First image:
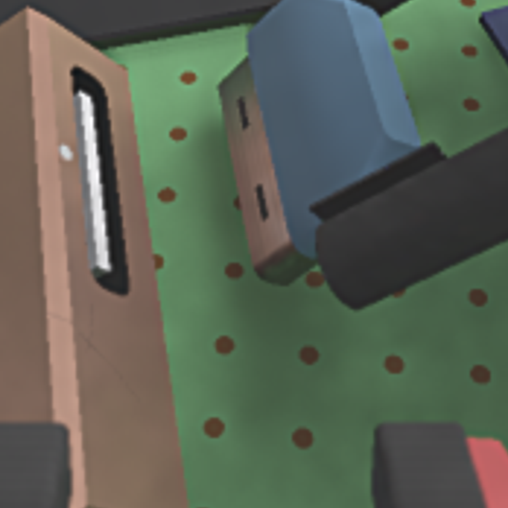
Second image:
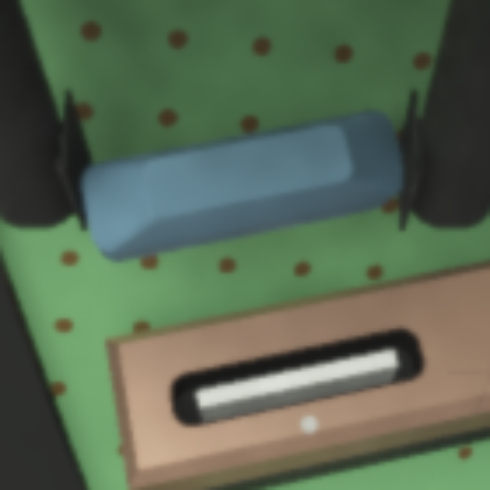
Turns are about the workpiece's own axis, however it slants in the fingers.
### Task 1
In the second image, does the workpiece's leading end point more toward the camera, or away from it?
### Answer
Away
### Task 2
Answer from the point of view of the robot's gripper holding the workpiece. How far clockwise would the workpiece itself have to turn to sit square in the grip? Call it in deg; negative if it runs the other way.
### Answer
12
